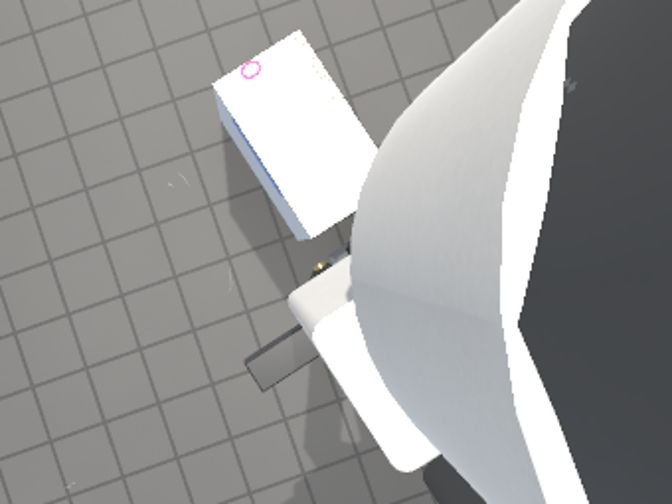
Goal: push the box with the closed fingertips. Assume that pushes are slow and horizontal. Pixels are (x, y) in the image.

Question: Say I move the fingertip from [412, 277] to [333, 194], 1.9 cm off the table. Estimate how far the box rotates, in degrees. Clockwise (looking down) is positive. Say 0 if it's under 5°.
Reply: 0
